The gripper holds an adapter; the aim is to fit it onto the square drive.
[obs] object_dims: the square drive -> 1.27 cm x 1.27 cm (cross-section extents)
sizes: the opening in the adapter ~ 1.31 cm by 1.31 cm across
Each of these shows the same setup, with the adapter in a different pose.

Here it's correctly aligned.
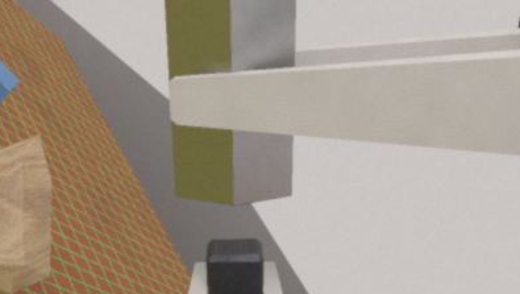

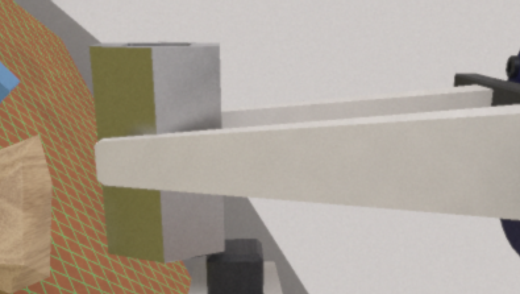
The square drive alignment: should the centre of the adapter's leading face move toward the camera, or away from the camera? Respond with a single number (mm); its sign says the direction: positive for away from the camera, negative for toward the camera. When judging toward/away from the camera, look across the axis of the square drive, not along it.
2.8
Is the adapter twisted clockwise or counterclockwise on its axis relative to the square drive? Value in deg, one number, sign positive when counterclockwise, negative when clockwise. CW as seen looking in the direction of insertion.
1
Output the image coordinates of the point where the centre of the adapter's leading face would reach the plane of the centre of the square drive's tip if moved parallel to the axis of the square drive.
(169, 252)

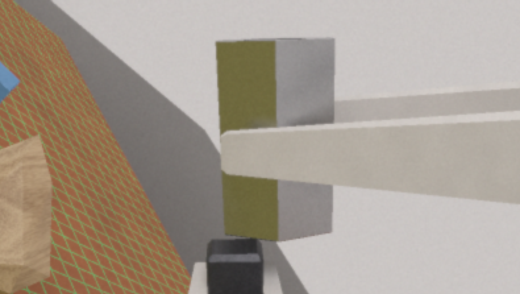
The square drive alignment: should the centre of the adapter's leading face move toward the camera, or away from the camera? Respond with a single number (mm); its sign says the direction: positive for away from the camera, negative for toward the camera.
-8.4
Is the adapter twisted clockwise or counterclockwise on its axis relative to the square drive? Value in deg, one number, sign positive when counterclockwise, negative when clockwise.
-3
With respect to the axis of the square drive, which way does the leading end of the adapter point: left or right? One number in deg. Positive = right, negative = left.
2
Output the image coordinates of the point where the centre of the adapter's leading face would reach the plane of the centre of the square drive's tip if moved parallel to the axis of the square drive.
(278, 234)

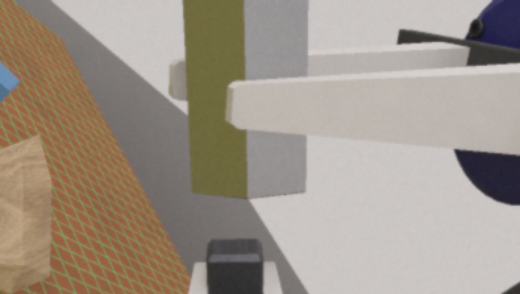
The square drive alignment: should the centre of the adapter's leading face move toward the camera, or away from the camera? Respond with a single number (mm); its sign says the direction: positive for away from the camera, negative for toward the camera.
-3.1
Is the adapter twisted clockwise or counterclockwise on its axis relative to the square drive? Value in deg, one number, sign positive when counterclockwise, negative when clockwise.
-3
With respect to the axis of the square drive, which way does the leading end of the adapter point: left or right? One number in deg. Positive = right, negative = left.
1
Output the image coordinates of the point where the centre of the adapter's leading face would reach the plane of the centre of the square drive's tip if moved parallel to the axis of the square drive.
(250, 241)

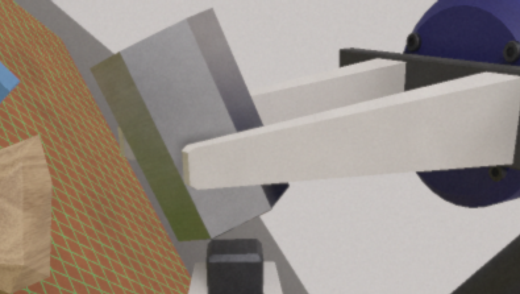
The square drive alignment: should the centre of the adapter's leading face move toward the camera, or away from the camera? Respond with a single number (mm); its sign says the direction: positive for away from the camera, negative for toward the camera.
-3.8
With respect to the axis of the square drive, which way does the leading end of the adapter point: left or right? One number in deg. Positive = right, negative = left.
24
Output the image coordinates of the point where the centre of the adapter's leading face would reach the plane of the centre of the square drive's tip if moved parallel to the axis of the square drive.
(235, 240)

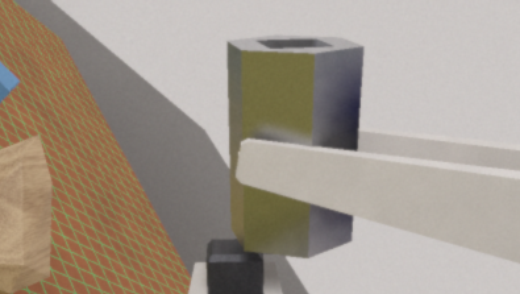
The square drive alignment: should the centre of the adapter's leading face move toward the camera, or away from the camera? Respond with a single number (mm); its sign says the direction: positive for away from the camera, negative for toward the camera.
-1.2
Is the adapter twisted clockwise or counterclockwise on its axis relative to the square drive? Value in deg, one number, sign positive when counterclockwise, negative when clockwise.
11
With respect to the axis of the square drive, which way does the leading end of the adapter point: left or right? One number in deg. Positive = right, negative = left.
0
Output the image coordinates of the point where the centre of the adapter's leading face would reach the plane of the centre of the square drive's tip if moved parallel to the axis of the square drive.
(290, 244)

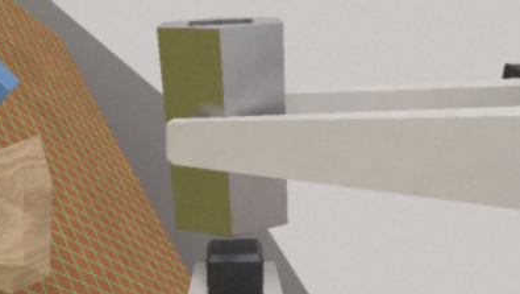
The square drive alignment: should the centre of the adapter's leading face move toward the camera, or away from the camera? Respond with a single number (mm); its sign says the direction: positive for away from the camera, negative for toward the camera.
-3.6
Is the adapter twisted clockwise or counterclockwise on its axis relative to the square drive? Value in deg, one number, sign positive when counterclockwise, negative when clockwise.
0
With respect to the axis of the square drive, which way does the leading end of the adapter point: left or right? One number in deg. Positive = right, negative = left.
2
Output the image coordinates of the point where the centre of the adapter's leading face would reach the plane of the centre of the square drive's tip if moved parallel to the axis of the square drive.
(232, 241)

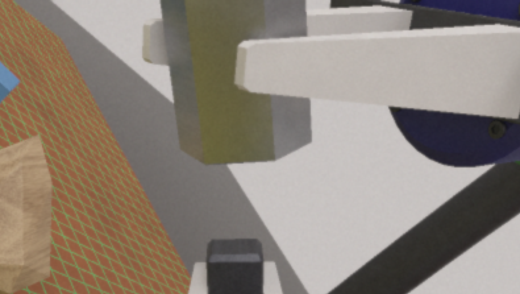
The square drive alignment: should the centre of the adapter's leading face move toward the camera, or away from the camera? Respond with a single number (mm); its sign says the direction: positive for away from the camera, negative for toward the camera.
0.1
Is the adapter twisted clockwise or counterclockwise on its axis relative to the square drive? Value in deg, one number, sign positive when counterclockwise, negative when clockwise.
23
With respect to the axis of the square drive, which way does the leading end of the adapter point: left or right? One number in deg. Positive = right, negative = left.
5
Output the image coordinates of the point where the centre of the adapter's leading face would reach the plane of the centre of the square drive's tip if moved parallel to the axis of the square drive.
(246, 246)
